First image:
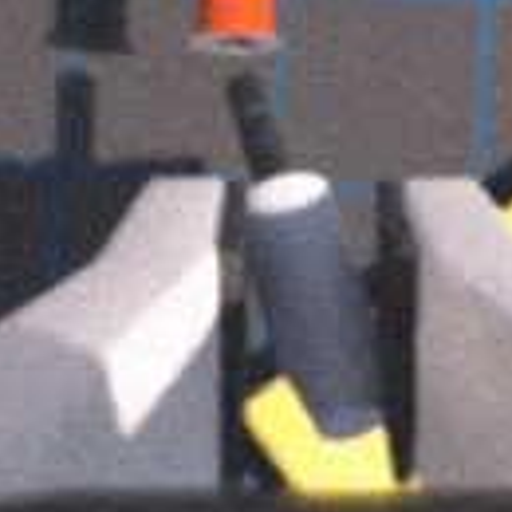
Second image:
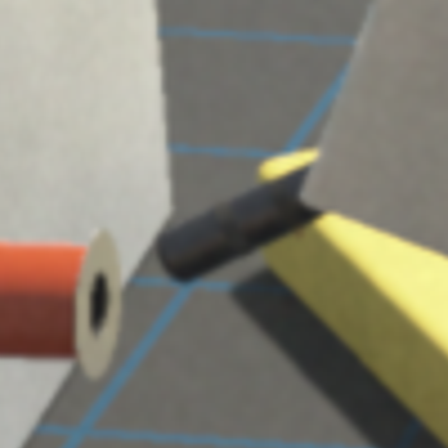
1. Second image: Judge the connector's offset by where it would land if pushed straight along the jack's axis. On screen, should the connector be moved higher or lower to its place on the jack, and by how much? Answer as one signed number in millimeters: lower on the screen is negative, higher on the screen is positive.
-2.6 mm

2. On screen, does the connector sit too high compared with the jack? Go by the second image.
Yes

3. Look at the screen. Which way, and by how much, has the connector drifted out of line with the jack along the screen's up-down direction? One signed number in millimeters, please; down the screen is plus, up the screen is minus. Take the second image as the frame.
-2.6 mm

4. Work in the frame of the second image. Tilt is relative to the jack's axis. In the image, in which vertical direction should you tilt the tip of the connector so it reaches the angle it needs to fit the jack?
Up

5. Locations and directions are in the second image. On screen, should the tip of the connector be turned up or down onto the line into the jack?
up

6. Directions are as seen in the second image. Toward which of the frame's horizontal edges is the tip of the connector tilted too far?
Toward the bottom edge

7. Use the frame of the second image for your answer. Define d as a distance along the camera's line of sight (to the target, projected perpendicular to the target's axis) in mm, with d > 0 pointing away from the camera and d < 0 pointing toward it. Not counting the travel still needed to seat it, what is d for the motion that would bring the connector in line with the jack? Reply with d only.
0.9
